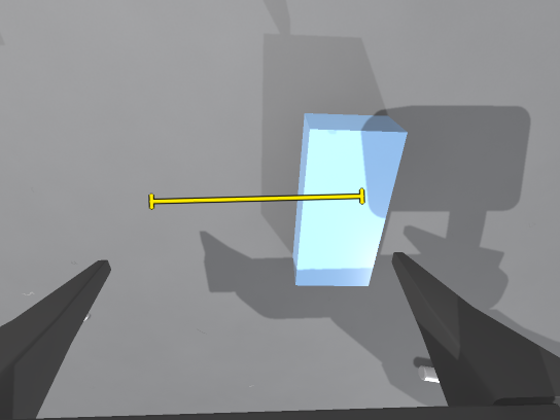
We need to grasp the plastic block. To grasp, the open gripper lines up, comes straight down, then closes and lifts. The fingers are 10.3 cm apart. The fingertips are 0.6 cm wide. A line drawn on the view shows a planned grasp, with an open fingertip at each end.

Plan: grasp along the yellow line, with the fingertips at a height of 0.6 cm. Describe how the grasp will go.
A finger hits the plastic block on the way in.
